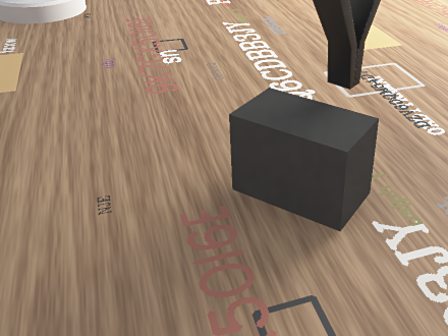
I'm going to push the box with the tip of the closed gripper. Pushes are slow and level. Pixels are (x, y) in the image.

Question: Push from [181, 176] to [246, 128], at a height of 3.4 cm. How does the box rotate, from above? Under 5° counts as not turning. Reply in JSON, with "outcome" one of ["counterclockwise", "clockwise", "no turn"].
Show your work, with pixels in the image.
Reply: In the image, it goes mostly right.
The center of mass is at [302, 155]. Projected to the push's height, it's at [303, 140].
The push's line passes above the center of mass.
Pushing right, above the center of mass, turns it clockwise.
Answer: {"outcome": "clockwise"}
